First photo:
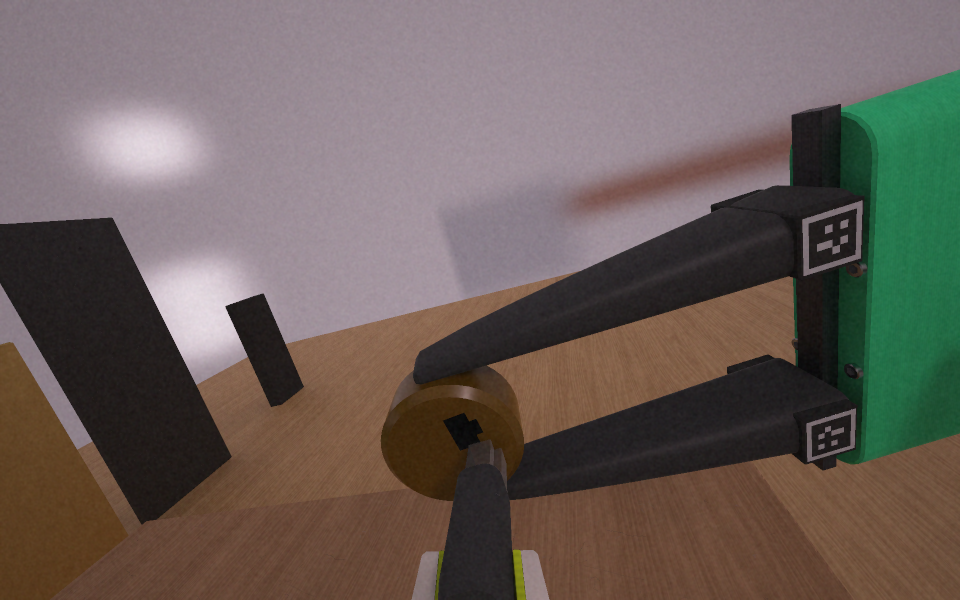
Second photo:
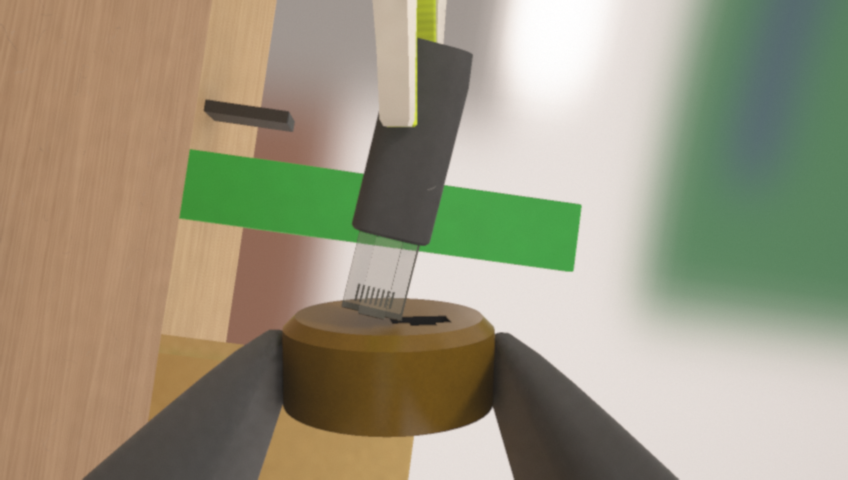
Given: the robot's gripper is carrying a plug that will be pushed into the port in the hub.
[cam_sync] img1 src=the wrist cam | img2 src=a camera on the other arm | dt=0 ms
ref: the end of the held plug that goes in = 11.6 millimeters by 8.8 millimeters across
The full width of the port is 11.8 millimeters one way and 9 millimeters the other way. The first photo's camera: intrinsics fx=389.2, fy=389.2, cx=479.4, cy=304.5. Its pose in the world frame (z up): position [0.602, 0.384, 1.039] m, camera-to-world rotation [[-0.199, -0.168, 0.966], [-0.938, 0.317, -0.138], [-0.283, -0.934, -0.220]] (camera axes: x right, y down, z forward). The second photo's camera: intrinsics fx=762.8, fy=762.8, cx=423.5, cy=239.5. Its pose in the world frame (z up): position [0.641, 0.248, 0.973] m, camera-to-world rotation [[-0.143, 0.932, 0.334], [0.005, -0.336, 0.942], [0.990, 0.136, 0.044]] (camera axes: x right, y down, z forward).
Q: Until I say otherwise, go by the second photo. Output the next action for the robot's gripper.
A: Swing the plug's rear end 13 degrees left, pivoting on its tip. Twist it 7 degrees counterclockwise, as seen from its rear end. Move the plug 9.4 mm right and 4.2 mm to the far side. Then guide it straight in.
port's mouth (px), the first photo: (462,432)
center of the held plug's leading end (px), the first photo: (485,459)
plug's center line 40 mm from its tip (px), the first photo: (478,572)
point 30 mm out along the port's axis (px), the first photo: (456,523)
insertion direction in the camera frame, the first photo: [0.00, -0.36, 0.93]
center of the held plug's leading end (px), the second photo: (371,310)
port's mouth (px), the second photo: (419,319)
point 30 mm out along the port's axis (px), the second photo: (421,168)
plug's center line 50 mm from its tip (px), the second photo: (434,53)
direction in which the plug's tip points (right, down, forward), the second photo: [-0.24, 0.96, 0.11]
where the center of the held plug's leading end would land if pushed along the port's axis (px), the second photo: (371,323)
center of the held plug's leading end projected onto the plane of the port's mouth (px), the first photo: (485,453)
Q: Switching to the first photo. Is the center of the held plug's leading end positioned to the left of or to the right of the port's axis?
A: right
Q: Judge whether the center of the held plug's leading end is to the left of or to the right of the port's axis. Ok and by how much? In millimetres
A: right, 6.9 mm
